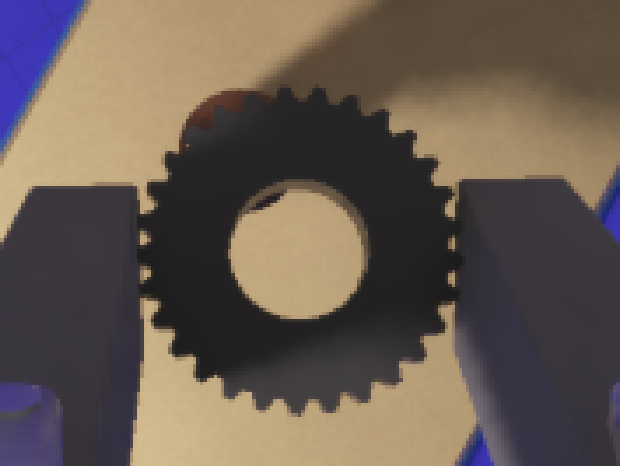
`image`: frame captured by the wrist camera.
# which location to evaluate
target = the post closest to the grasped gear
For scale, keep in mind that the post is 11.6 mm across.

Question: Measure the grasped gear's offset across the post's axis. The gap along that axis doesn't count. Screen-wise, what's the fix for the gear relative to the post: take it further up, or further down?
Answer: Take it further up on the screen.
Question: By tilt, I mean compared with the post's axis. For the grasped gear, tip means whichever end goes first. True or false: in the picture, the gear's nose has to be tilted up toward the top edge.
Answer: True
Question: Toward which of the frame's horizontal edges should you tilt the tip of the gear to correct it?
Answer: Toward the top edge
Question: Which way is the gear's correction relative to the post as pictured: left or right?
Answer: Left
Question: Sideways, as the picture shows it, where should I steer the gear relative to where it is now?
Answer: Further left
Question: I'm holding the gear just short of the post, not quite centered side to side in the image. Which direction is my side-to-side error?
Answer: Rightward.
